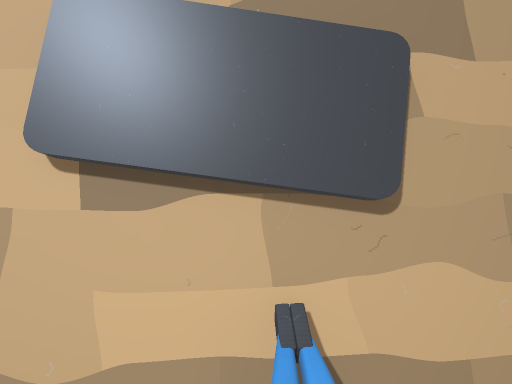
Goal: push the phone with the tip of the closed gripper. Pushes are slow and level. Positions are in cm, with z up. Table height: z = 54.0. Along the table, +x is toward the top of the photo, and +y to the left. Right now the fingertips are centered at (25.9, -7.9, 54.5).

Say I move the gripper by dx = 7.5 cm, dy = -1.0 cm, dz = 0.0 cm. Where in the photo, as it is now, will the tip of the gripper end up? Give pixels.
(309, 132)

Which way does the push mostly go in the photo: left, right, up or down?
up

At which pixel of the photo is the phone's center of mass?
(225, 94)

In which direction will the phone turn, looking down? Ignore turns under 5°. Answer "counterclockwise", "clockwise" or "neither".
counterclockwise

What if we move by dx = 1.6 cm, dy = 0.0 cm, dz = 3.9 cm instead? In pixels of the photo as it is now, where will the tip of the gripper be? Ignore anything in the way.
(308, 291)
